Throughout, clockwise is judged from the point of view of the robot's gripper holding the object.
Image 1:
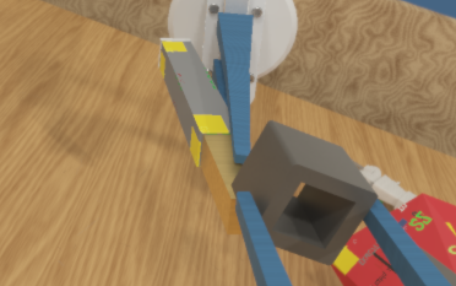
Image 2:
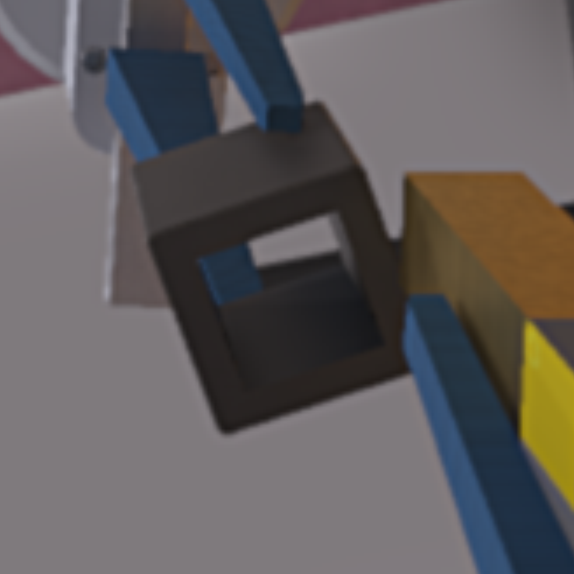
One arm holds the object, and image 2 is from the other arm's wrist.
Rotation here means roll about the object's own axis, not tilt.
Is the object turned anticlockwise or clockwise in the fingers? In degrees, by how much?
23° clockwise
